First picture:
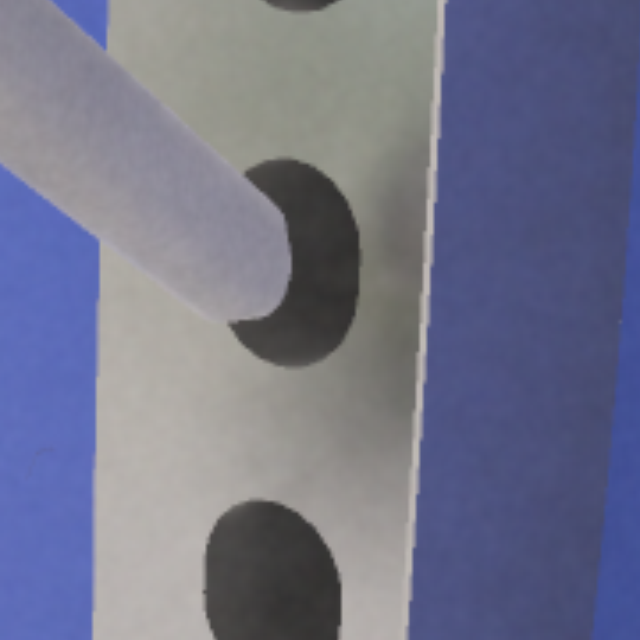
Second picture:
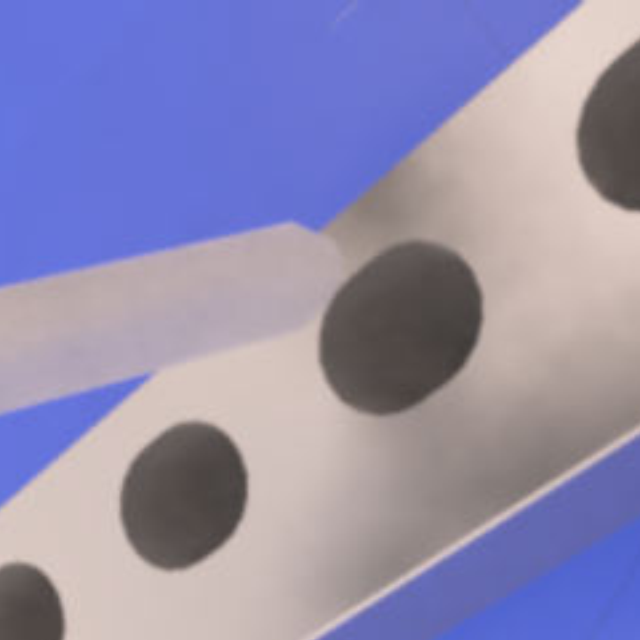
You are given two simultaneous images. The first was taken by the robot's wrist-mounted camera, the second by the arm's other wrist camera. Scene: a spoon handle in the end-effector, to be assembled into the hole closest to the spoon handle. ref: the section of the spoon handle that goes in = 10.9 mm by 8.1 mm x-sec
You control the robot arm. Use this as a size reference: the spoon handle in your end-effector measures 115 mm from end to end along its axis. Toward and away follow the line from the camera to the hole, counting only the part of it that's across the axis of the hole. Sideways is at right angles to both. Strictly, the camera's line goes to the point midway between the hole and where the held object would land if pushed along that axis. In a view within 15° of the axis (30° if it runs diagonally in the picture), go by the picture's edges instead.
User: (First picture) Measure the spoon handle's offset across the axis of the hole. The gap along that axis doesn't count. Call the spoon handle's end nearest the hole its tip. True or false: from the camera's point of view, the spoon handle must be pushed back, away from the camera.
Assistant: True
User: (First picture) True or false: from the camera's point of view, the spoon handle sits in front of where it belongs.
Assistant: True
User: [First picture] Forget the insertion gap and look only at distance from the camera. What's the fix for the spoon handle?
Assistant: Move it away from the camera.
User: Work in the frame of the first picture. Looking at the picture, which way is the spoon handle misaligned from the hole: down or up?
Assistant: Down
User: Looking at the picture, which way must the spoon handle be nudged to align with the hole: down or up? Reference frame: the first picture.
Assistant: Up
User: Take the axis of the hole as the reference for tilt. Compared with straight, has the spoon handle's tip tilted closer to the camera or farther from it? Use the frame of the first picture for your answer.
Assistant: Farther from the camera.
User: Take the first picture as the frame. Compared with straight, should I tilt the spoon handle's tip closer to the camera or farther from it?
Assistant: Closer to the camera.
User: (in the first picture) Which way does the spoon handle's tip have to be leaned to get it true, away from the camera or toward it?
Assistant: Toward
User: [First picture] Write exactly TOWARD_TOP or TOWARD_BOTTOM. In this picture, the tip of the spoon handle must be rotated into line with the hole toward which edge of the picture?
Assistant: TOWARD_TOP
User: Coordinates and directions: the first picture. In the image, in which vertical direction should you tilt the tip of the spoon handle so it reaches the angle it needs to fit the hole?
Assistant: Up
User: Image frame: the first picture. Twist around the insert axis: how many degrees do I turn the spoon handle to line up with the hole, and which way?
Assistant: 6.8°, clockwise
